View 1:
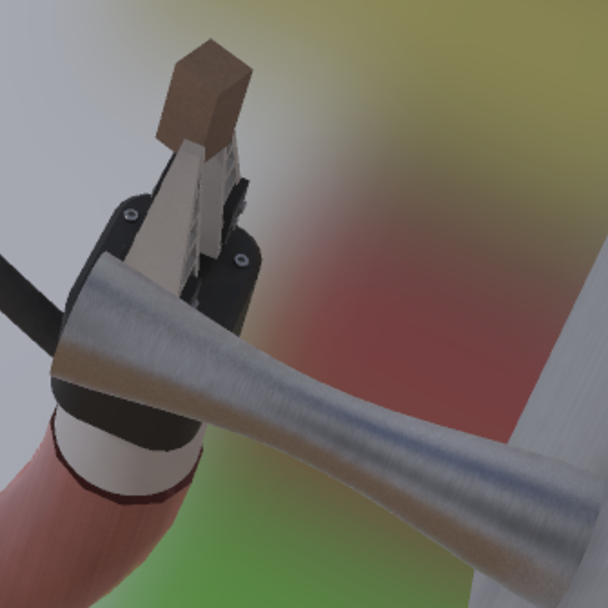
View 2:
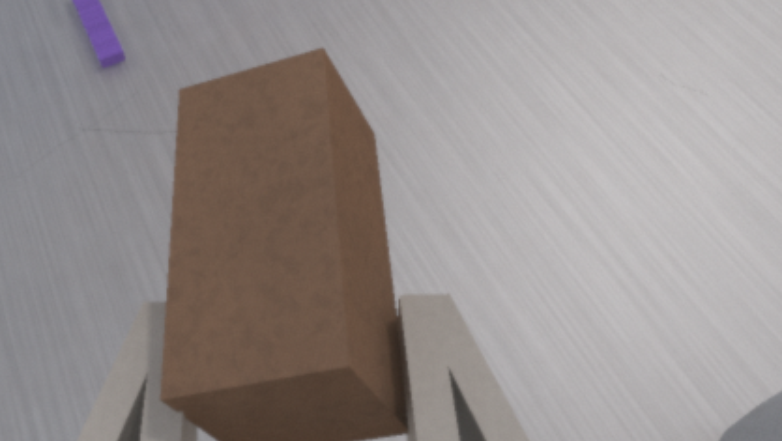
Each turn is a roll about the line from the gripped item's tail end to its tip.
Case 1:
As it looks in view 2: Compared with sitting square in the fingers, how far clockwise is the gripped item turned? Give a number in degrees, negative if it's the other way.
-20
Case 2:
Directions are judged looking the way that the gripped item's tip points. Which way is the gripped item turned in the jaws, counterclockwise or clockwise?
counterclockwise
